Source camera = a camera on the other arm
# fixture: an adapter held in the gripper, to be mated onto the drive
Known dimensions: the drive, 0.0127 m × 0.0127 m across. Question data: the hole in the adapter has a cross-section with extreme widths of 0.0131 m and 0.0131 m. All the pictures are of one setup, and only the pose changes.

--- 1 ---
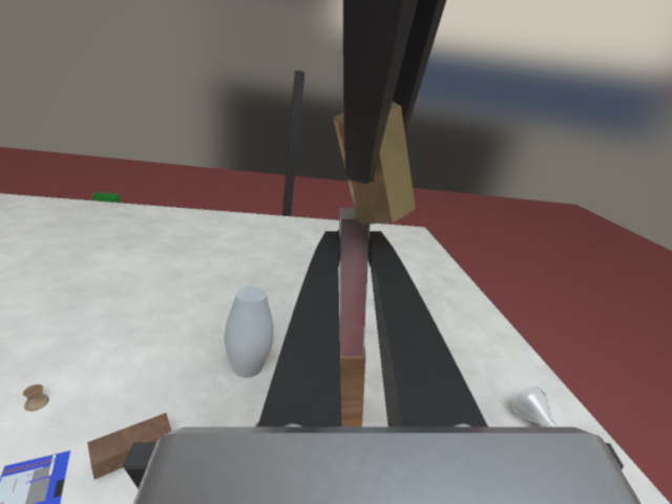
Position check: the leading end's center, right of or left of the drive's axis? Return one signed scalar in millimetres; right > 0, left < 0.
+12.4

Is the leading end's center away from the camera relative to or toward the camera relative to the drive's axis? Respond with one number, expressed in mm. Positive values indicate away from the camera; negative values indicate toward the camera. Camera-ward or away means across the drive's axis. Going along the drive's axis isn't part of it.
-3.8

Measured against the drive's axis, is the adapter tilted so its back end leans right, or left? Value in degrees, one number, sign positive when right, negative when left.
-13

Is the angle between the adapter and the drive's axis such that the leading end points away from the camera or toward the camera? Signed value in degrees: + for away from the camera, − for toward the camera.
+5

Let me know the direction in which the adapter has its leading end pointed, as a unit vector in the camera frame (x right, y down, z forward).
[0.24, 0.83, 0.50]

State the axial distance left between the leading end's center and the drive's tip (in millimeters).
3.0 mm

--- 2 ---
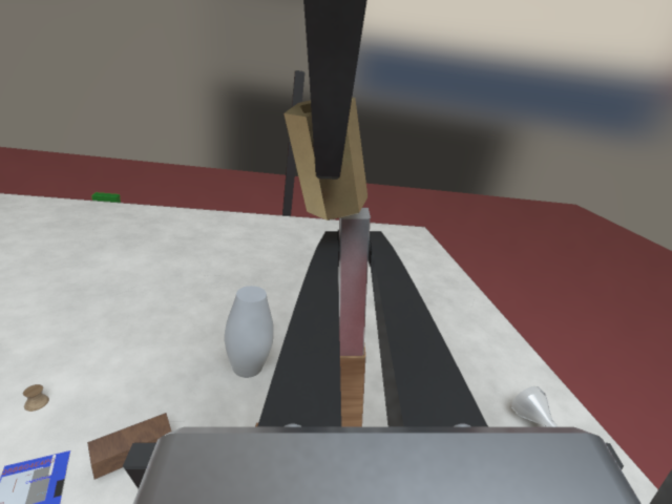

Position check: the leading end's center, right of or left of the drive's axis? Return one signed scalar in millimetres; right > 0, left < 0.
-7.0

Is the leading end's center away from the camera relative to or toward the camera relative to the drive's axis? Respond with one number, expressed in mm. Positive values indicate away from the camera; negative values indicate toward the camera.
-3.5

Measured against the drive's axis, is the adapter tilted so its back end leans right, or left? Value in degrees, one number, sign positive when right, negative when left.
-9

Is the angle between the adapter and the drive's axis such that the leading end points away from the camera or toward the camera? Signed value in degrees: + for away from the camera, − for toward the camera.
+8

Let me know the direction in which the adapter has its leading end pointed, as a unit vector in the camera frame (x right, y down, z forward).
[0.16, 0.81, 0.56]

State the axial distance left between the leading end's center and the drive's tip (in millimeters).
4.9 mm

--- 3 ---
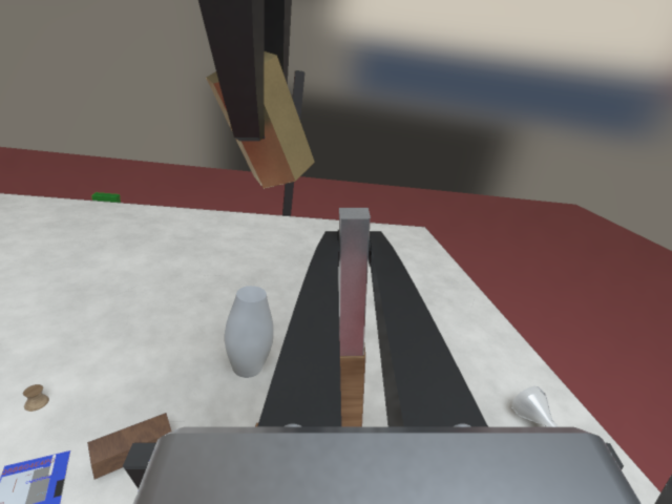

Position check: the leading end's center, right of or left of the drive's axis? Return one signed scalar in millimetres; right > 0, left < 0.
-28.6

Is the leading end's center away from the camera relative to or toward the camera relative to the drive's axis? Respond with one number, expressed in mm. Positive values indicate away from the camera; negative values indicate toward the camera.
-0.8

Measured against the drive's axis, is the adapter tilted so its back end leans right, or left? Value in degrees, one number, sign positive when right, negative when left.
-17

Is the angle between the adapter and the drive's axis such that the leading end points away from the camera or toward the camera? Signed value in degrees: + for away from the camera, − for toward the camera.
+14

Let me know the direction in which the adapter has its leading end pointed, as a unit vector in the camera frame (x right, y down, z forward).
[0.28, 0.72, 0.64]

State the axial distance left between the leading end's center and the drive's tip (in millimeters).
19.0 mm
